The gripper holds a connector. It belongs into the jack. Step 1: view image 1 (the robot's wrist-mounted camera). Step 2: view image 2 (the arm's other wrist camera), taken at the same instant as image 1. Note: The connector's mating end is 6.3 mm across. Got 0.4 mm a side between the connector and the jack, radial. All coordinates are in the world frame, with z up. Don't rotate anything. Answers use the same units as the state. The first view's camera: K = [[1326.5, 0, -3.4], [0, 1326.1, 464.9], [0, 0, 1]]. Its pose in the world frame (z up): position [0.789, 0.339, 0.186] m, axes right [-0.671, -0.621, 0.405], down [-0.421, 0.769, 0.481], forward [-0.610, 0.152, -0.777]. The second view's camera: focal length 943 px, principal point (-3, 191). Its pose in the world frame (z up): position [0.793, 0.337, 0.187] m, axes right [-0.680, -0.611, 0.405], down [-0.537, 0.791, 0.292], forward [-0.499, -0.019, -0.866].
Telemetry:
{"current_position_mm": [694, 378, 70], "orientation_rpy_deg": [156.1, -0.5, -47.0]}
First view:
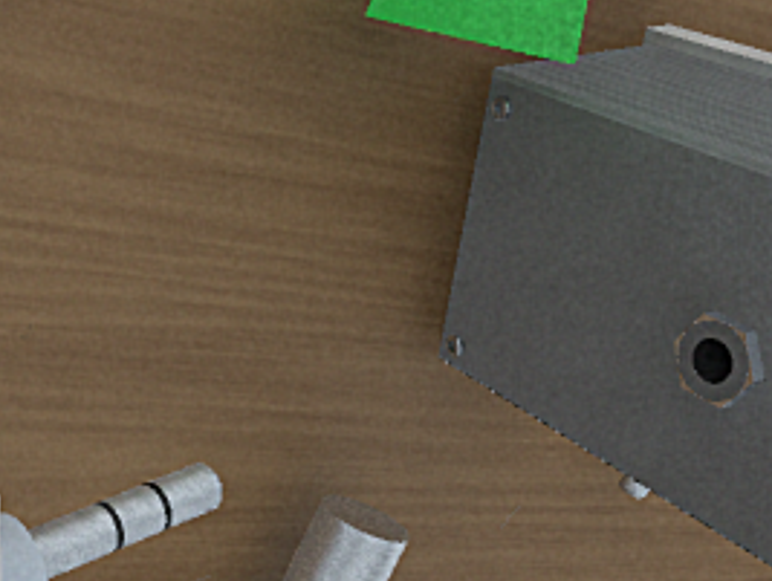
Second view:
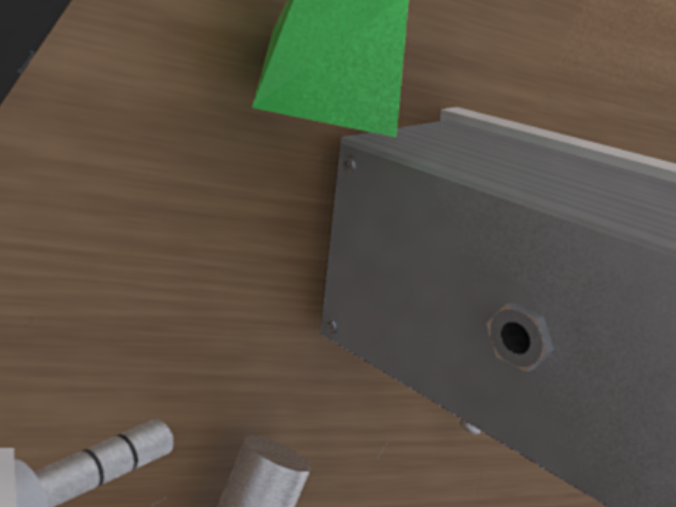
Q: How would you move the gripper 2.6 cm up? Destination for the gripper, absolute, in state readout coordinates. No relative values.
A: [694, 378, 96]
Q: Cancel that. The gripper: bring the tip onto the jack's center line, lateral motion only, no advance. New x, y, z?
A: [694, 378, 71]
